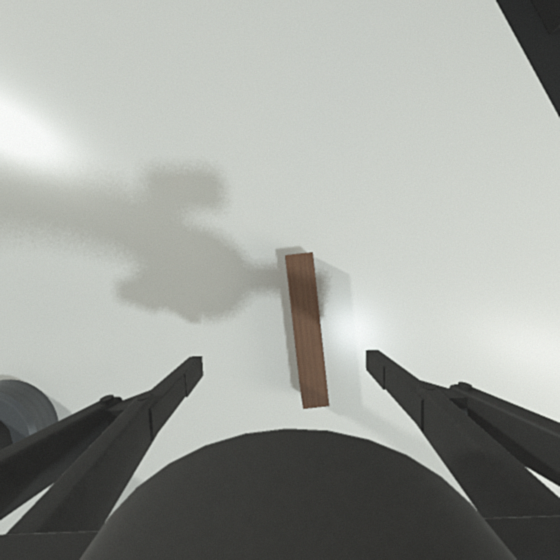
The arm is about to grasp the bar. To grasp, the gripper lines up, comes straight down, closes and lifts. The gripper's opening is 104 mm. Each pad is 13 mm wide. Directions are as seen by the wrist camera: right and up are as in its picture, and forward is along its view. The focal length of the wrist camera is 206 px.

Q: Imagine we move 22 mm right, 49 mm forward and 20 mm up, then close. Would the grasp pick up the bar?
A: Yes.
